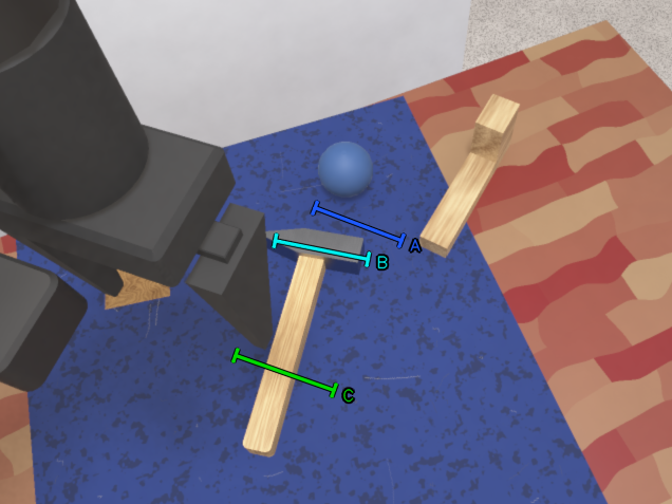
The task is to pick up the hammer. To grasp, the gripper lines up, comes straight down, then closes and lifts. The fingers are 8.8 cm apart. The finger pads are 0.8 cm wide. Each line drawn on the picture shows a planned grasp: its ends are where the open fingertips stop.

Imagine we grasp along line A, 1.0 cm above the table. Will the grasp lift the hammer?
No.
